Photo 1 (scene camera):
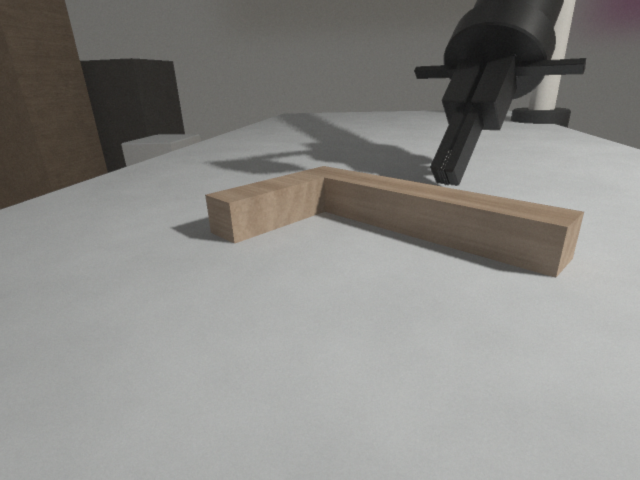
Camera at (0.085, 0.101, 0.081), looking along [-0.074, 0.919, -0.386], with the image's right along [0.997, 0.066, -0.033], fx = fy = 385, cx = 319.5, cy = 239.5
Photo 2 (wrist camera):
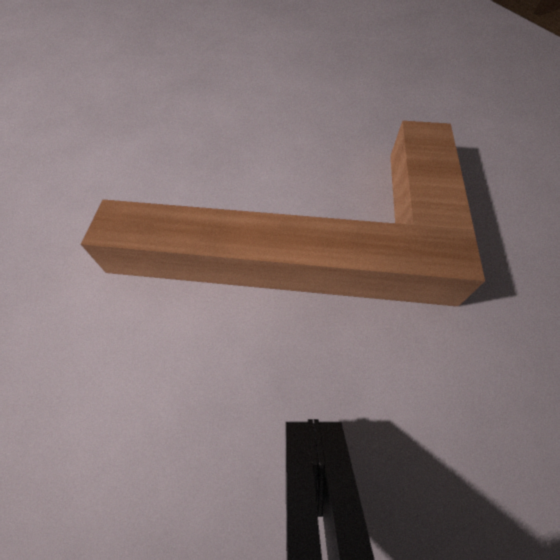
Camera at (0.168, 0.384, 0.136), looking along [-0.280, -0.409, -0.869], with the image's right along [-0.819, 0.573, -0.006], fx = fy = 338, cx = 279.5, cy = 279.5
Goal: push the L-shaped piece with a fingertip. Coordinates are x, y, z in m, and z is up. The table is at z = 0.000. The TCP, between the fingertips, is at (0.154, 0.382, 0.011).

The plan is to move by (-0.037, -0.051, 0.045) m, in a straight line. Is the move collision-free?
Yes.
